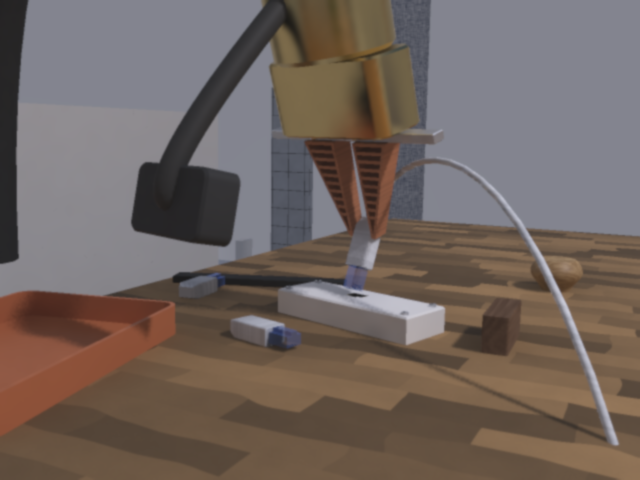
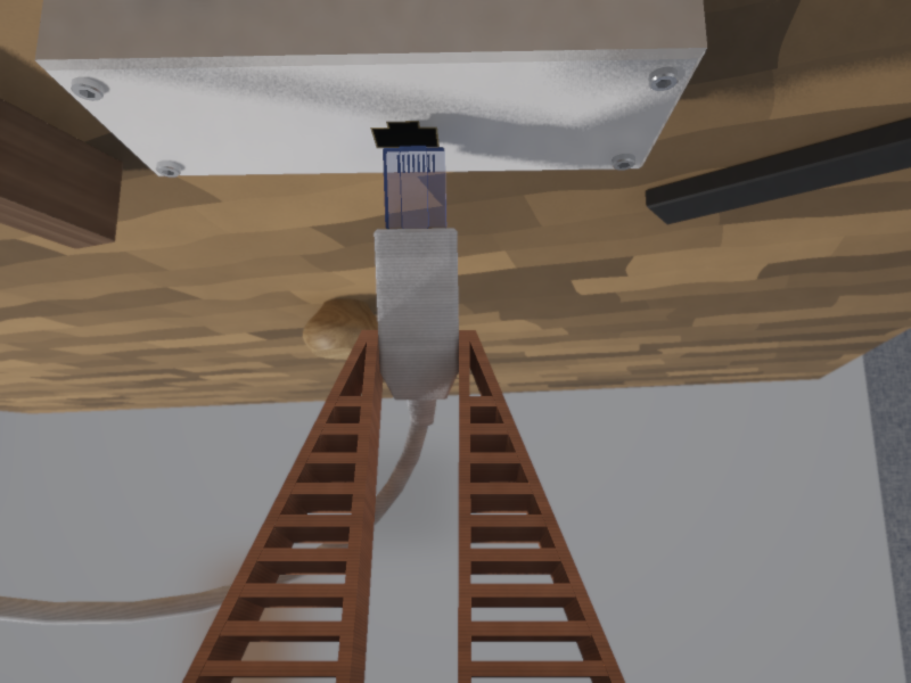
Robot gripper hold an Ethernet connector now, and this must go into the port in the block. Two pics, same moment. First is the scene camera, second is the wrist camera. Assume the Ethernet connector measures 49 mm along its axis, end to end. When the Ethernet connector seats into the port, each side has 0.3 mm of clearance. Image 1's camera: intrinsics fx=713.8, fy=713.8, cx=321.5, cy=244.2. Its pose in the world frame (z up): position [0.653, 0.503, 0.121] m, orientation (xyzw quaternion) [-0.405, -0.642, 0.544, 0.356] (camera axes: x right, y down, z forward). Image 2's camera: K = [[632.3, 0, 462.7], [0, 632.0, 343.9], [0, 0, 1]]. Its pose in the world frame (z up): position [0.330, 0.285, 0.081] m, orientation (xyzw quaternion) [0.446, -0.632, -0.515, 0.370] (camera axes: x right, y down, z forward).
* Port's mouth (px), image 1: (357, 295)
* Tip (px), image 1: (352, 289)
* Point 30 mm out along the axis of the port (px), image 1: (358, 250)
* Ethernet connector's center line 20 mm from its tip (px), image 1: (360, 260)
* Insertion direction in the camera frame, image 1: [-0.02, 0.99, 0.15]
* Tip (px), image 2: (414, 149)
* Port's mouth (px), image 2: (405, 137)
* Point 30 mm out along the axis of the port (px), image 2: (404, 283)
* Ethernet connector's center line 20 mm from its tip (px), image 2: (417, 254)
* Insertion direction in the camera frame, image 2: [-0.01, -0.98, 0.20]
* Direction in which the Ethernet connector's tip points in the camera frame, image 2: [-0.02, -0.98, -0.18]
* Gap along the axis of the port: 4 mm
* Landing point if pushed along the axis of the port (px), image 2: (414, 130)
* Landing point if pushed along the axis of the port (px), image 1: (352, 295)
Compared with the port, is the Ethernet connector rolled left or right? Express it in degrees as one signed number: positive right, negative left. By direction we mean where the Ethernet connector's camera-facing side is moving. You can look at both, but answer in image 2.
1
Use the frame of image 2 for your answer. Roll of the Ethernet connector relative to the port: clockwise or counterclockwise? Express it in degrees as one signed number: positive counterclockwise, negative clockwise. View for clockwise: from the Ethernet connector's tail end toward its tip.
-1
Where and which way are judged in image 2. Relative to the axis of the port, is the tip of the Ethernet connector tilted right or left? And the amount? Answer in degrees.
2 degrees left
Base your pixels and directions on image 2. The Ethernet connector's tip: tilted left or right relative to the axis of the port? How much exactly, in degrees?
2 degrees left
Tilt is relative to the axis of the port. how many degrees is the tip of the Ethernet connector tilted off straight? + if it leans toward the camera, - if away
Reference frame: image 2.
+21°
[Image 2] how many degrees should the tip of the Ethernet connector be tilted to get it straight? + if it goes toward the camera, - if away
-21°
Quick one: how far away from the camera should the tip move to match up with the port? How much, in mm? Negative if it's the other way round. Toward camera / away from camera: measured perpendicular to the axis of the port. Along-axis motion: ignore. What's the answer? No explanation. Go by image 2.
3
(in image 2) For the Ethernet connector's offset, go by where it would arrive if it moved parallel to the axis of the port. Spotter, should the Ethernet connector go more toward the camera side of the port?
No
